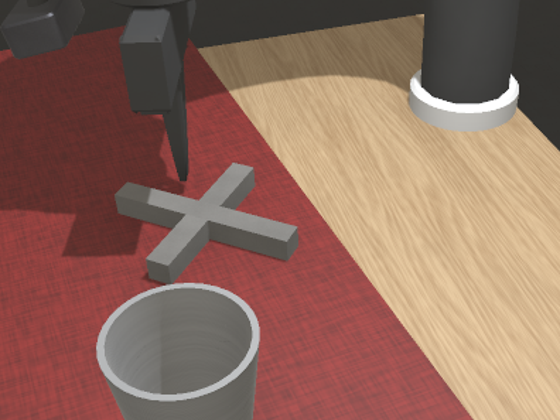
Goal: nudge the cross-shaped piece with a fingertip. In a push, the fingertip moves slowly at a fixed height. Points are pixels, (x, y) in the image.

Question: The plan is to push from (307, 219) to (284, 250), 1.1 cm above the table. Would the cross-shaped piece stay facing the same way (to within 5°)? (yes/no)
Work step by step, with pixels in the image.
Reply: In the image, it goes mostly down.
The center of mass is at (204, 219).
The push's line passes right of the center of mass.
Pushing down, right of the center of mass, turns it clockwise.
Answer: no
